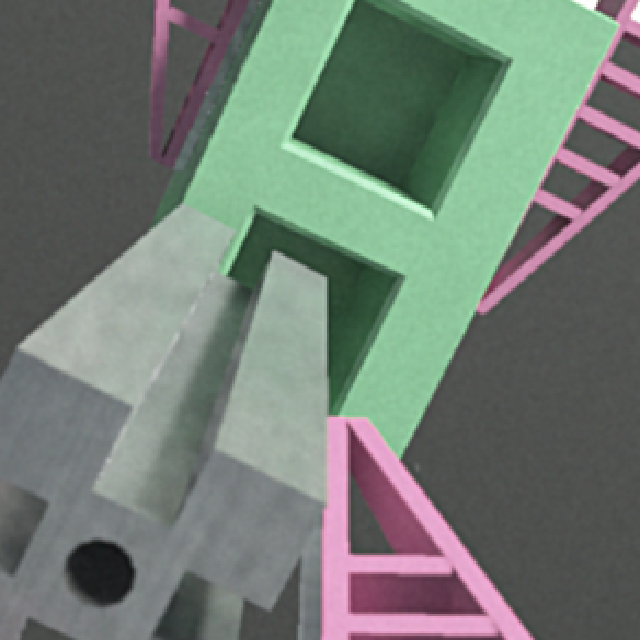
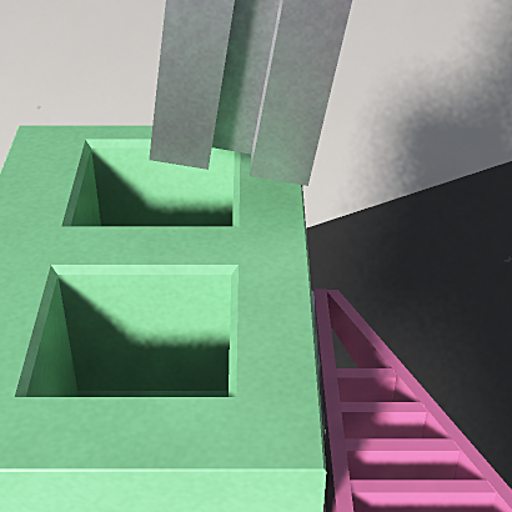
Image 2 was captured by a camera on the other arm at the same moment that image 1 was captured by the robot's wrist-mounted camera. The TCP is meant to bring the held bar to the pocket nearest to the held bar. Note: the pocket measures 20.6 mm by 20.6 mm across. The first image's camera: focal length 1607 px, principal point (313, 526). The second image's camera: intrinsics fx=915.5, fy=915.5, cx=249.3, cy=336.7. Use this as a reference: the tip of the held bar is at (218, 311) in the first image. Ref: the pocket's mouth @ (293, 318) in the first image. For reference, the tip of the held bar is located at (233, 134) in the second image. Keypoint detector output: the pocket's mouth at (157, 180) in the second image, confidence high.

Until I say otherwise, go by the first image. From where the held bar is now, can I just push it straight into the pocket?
No. Swing the held bar's back end 9° to the right and 4° toward the bottom of the picture, pivoting on its tip. Shift the held bar 10.2 mm to the right and 2.4 mm toward the bottom of the picture. Then guide it straight in.
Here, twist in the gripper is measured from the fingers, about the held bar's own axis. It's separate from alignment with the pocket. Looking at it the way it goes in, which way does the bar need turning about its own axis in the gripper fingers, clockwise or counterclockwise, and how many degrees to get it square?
27° counterclockwise
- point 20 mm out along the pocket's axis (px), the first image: (316, 353)
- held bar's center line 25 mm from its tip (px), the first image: (204, 343)
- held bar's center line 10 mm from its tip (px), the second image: (245, 63)
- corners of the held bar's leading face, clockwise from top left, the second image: (165, 88), (306, 112), (308, 185), (149, 160)
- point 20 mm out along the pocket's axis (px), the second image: (145, 35)
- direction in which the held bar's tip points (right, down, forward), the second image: [-0.16, 0.75, 0.64]
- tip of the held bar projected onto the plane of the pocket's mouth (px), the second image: (233, 171)
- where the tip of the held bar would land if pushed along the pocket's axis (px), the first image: (215, 302)
